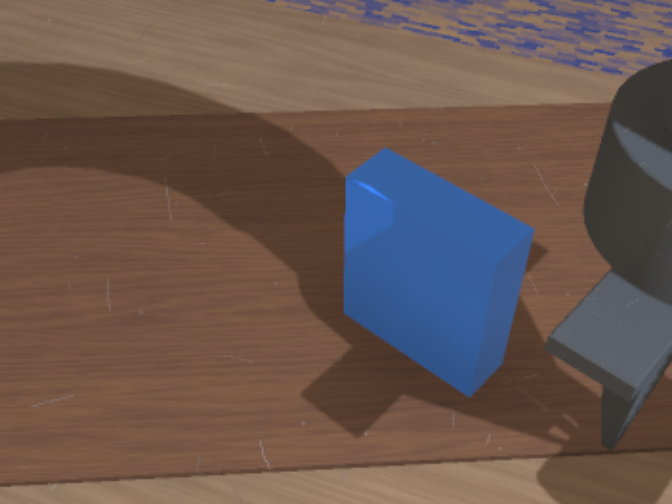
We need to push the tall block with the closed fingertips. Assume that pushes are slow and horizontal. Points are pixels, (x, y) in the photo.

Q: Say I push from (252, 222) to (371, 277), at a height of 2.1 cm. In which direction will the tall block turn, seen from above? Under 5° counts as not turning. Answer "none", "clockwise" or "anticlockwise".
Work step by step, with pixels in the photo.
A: In the photo, it goes mostly right.
The center of mass is at (428, 275). Projected to the push's height, it's at (425, 302).
The push's line passes through the center of mass.
Pushing right, through the center of mass, slides it with almost no turn.
Answer: none
